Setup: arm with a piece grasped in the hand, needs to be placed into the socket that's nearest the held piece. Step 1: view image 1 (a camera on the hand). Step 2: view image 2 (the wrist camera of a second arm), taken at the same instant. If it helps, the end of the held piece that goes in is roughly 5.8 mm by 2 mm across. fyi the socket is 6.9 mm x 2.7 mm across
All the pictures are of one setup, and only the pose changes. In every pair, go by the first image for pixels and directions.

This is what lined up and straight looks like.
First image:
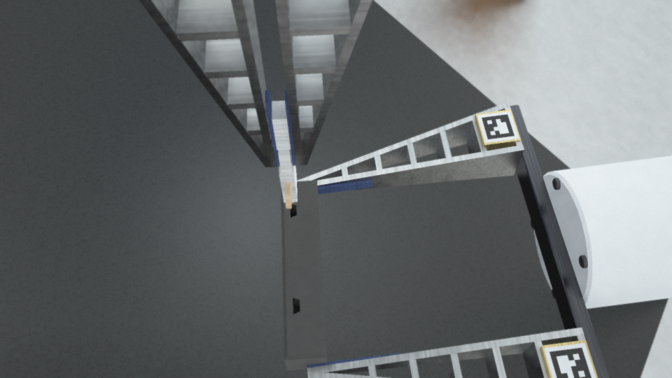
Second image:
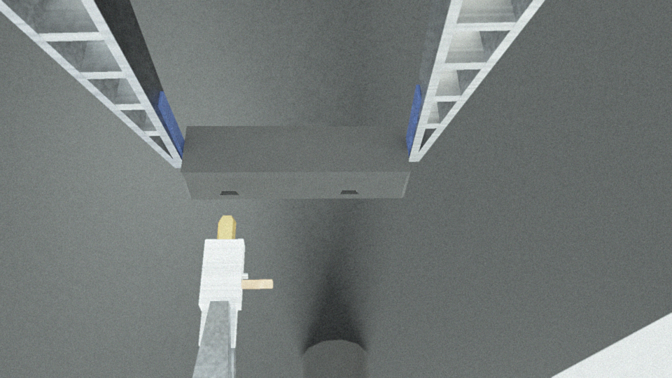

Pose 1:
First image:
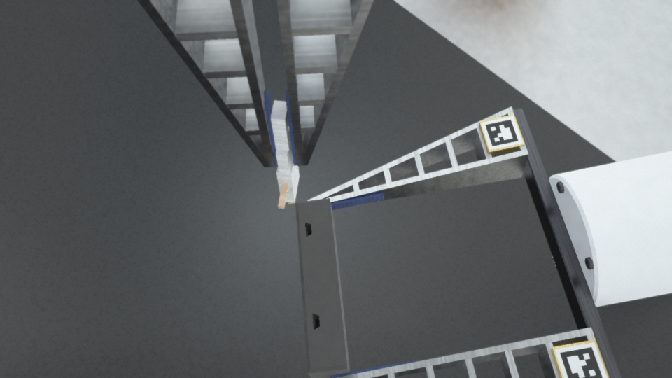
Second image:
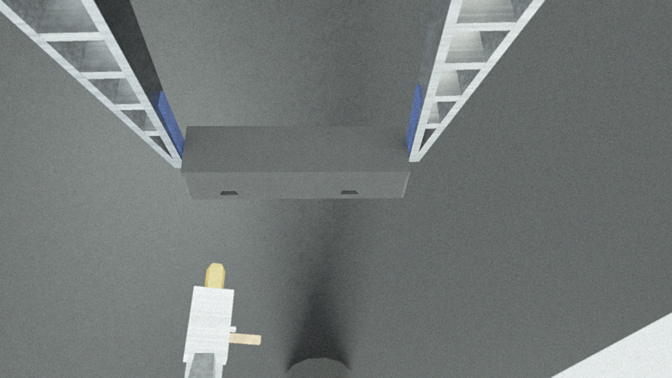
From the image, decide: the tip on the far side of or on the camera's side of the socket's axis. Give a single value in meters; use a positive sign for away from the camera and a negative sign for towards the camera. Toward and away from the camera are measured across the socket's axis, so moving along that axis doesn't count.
0.0033

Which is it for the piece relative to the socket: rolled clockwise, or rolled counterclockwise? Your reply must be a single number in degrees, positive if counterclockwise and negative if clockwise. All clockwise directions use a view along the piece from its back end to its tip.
-12
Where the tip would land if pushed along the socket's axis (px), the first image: [300, 224]

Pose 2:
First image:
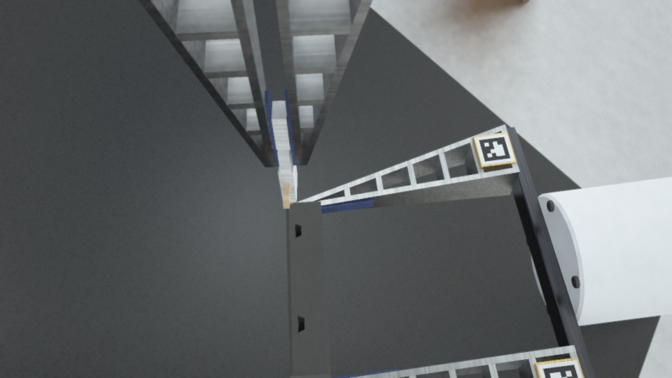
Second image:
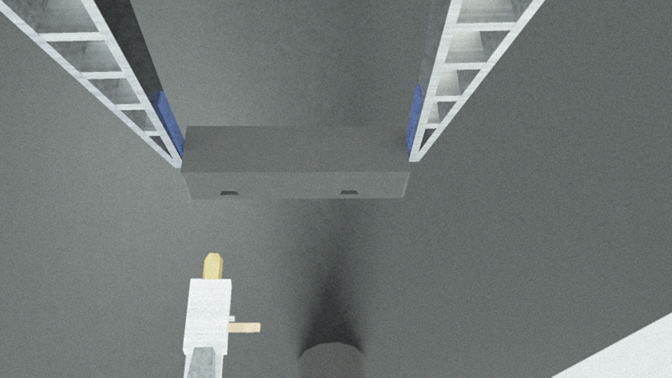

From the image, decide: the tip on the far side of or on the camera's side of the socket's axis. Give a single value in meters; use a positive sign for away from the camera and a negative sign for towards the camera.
0.0036

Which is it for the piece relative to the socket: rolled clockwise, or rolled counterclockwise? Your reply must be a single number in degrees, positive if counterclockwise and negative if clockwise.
-3
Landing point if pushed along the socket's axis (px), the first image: [295, 223]

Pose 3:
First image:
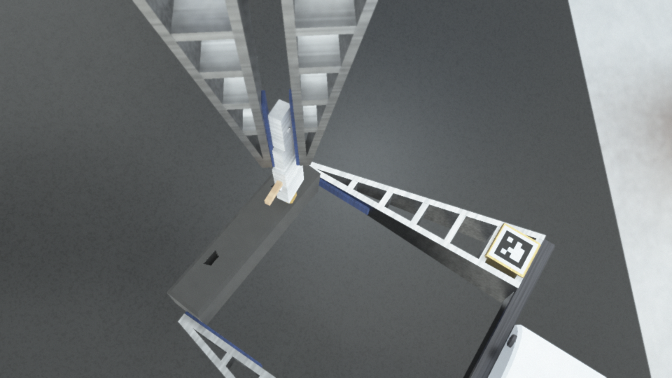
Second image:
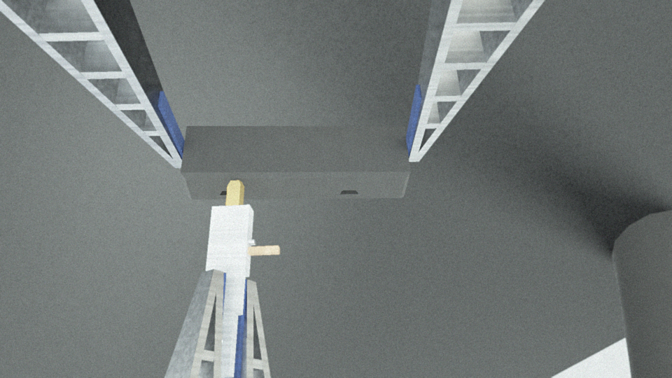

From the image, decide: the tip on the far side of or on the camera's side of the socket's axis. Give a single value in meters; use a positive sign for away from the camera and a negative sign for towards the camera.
-0.0083

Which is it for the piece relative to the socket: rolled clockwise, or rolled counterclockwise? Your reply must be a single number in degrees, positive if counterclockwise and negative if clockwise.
9
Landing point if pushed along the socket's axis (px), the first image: [292, 201]
